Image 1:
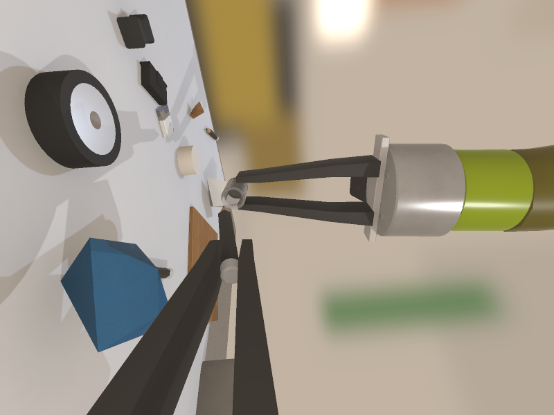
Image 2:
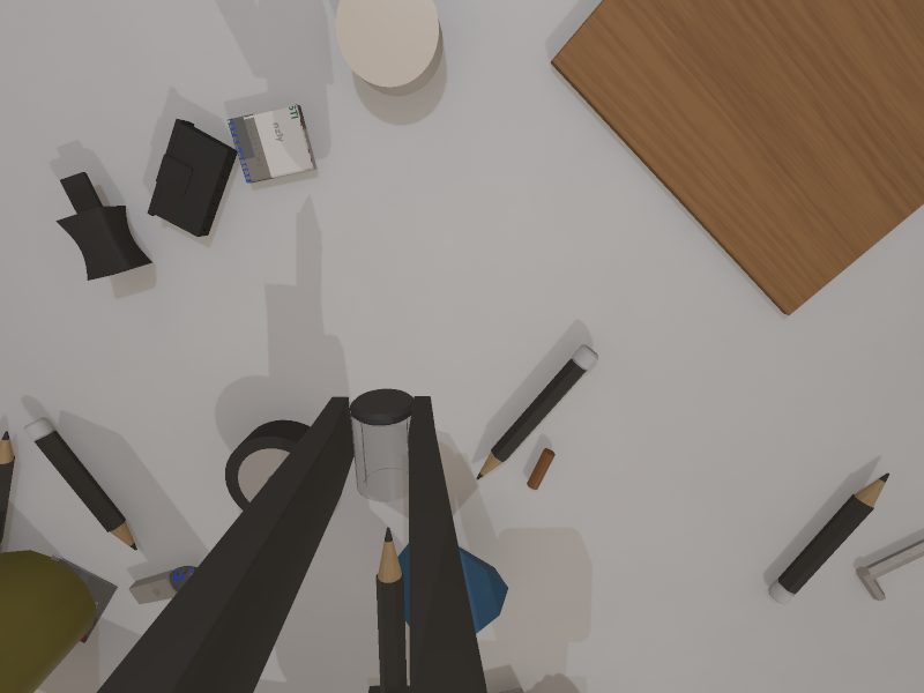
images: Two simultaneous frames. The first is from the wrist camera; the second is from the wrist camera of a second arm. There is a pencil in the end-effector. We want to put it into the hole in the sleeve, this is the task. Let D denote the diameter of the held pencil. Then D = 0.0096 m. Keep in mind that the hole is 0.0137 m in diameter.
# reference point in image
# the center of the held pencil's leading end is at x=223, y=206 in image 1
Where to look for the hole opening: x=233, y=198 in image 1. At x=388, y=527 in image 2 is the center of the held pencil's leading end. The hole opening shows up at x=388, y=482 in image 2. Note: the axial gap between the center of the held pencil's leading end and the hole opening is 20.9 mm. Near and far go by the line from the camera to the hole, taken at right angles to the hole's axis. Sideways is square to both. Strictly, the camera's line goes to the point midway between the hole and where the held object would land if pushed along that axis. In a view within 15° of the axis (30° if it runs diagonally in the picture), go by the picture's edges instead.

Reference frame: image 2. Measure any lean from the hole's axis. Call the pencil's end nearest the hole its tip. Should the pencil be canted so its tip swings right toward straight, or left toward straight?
Left

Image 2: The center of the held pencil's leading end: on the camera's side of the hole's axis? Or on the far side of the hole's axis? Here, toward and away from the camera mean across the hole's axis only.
far side

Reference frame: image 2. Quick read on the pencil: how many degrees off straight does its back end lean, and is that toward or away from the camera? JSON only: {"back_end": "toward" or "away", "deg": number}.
{"back_end": "toward", "deg": 11}

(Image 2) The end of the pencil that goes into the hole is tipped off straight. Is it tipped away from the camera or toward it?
away
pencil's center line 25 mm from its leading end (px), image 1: x=225, y=220
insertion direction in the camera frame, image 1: [-0.02, -0.37, 0.93]
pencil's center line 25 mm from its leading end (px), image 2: x=390, y=595
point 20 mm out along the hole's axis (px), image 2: x=391, y=534
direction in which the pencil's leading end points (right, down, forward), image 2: [-0.01, -0.99, -0.14]
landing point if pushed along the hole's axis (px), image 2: x=384, y=475
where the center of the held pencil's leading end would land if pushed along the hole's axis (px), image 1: x=227, y=196

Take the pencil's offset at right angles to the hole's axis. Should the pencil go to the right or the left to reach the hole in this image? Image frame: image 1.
The right

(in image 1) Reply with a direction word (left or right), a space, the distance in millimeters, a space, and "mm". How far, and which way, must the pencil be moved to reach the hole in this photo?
right 4.4 mm
